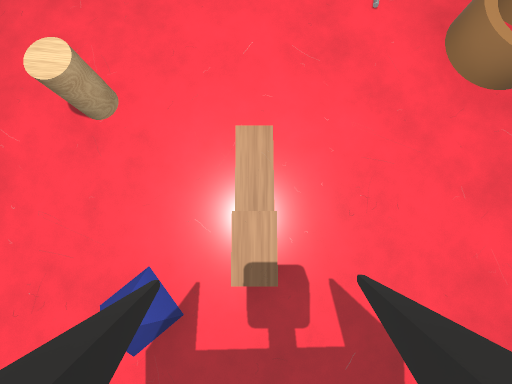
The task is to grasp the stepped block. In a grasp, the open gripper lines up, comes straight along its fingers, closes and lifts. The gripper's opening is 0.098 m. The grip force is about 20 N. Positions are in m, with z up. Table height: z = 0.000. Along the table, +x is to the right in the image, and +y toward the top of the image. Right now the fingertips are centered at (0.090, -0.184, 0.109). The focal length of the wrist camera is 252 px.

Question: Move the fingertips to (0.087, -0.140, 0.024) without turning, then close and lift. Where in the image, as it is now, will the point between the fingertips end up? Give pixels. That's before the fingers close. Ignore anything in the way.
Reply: (254, 211)

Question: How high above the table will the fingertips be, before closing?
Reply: 0.024 m

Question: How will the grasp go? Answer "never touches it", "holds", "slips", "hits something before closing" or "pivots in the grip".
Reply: holds

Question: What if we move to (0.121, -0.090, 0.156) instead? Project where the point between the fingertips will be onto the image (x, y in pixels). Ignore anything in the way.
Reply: (339, 41)

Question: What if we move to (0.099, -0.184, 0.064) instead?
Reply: (270, 269)
